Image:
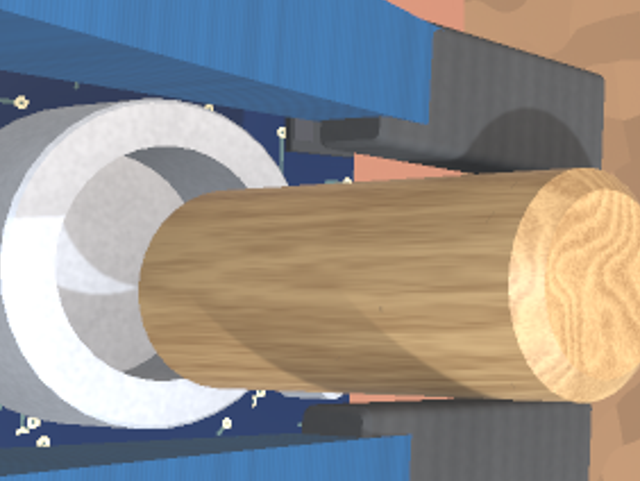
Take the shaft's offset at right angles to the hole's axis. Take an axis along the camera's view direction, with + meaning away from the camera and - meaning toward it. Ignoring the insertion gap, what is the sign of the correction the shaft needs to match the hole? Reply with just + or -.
-
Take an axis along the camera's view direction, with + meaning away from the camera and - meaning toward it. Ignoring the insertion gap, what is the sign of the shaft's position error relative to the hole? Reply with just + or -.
+
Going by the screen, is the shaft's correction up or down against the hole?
The correction is up on the screen.
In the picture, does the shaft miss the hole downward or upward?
It misses downward in the picture.
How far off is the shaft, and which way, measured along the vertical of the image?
2.7 mm toward the bottom
